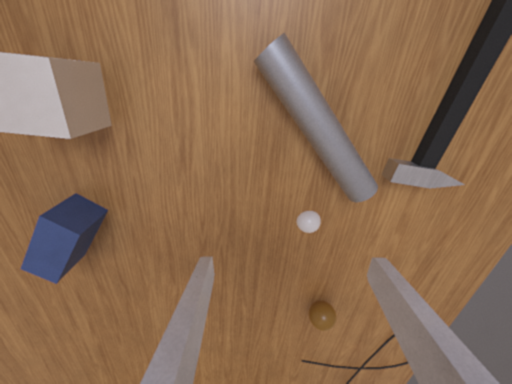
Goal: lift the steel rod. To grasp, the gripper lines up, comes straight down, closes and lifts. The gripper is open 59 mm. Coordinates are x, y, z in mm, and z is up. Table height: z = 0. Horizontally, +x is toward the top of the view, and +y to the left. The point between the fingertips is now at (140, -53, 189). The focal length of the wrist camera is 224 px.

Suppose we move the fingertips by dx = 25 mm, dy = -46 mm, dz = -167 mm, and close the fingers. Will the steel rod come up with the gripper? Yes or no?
No
